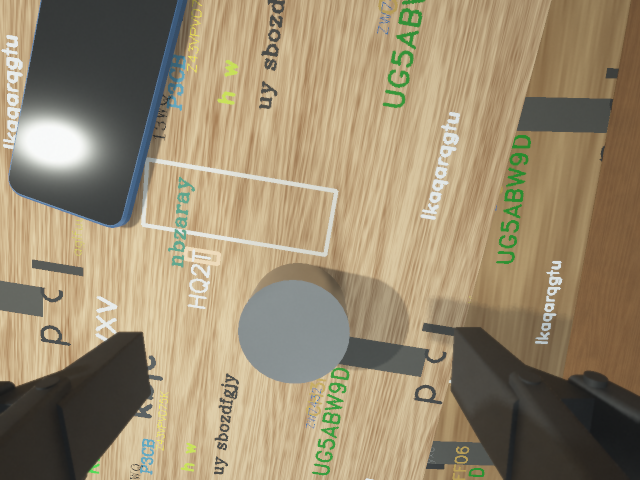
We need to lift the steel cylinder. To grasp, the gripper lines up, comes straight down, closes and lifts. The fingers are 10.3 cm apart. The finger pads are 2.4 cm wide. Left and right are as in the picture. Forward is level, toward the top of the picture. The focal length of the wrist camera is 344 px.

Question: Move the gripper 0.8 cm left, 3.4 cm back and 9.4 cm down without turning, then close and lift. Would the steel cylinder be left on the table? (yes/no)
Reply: no
